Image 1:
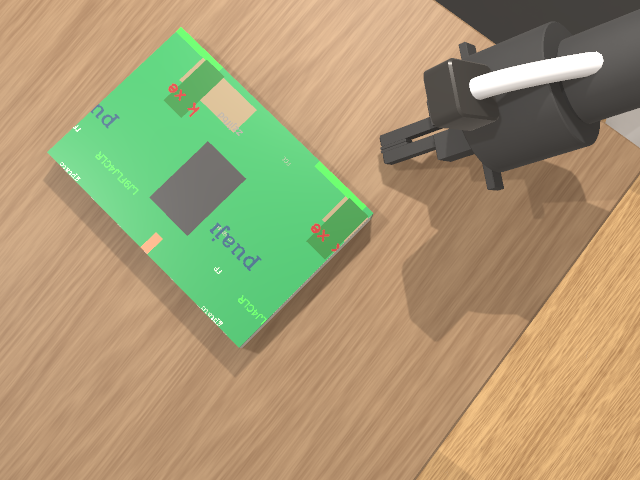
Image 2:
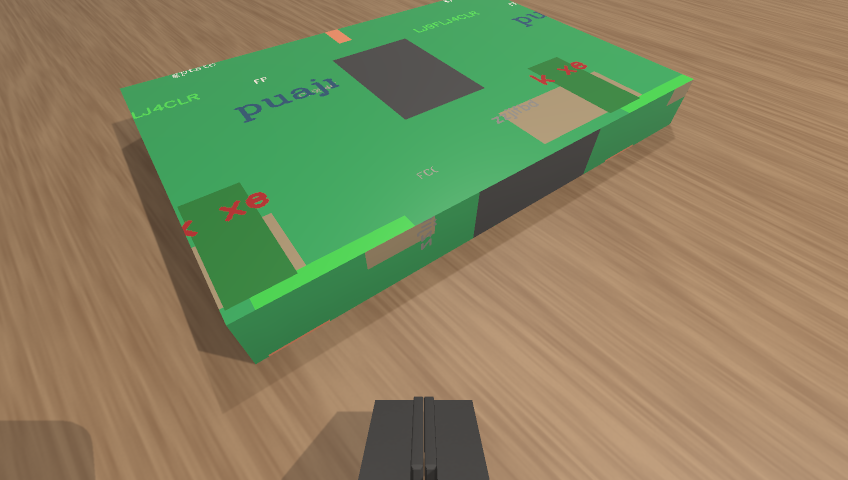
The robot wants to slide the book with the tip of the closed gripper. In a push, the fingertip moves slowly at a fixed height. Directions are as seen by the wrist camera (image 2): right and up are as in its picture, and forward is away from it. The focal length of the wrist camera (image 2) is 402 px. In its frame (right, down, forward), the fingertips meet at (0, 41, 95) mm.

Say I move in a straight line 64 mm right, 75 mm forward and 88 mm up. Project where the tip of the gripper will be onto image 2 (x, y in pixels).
(576, 129)

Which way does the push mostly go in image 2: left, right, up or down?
up

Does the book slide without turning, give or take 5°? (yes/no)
no

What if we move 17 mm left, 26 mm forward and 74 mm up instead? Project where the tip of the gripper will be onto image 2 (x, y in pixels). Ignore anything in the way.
(365, 128)

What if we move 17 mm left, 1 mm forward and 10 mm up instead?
(350, 370)

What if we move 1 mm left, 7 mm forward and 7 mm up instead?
(418, 374)

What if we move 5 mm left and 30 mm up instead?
(401, 285)

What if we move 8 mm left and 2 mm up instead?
(388, 404)

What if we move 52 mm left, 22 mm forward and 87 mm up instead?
(246, 81)
